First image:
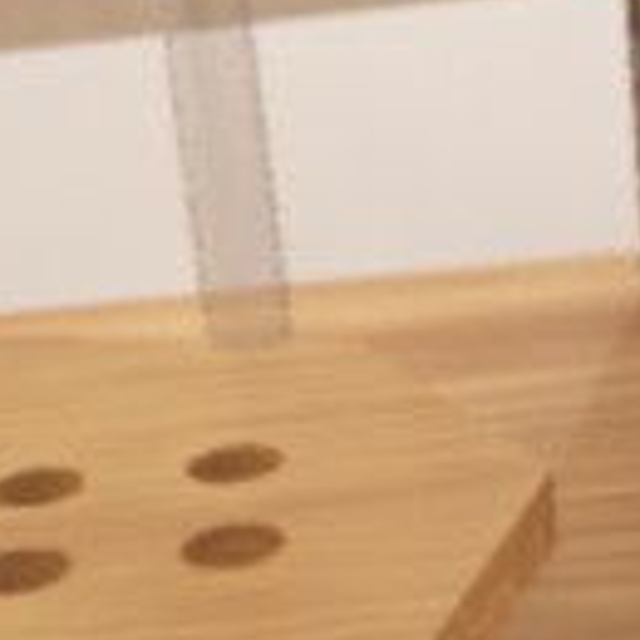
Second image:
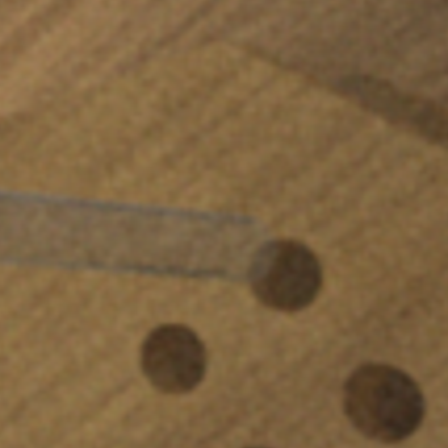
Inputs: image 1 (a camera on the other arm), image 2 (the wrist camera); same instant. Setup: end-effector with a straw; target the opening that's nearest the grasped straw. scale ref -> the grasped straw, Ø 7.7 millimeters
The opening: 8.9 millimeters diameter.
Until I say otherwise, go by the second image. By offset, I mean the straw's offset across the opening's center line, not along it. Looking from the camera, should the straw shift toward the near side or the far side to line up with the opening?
Far side
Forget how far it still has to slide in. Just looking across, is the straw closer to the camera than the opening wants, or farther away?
closer
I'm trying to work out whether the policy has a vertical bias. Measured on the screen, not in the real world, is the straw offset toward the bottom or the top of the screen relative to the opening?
Top
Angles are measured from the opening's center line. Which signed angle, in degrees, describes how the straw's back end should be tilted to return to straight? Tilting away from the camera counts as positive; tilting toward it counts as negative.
+2°
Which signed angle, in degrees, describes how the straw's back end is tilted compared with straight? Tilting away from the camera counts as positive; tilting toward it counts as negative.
-2°
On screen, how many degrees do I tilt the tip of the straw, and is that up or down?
2°, down
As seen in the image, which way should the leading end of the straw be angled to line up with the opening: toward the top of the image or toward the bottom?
bottom
